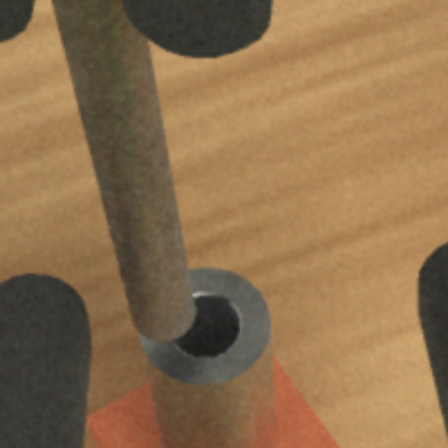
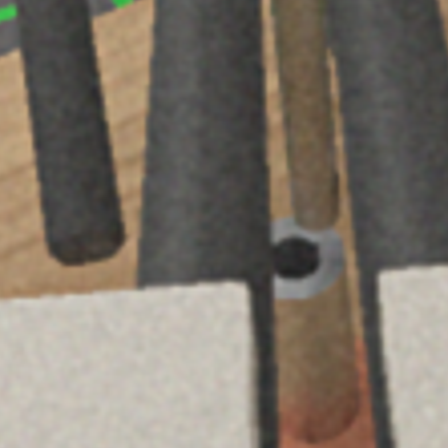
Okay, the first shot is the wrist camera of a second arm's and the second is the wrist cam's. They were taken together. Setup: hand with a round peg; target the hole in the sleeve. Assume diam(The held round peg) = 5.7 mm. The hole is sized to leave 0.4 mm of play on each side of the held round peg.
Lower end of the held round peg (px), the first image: (163, 312)
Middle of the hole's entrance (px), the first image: (204, 325)
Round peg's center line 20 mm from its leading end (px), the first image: (137, 189)
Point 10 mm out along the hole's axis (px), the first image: (198, 270)
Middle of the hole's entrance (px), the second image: (294, 256)
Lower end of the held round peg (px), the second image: (316, 212)
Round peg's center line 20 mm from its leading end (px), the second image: (305, 85)
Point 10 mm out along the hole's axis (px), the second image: (286, 197)
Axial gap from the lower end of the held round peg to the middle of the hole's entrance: 5 mm
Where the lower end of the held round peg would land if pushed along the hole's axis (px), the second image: (320, 242)
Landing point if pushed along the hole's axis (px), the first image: (168, 339)
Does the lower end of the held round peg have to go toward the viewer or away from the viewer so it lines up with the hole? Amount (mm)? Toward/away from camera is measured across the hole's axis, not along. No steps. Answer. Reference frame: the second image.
Toward, 2 mm
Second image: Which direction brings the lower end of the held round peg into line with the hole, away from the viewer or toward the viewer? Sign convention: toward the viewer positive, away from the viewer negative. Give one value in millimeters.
2
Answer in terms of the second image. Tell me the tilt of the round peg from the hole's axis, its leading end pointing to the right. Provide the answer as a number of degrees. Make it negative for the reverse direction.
-1
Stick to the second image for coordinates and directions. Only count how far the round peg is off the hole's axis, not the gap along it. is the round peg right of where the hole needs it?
yes
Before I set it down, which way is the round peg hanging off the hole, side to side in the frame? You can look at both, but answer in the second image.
Right
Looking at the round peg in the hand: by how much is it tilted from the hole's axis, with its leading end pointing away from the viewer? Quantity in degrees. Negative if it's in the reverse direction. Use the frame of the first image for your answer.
0
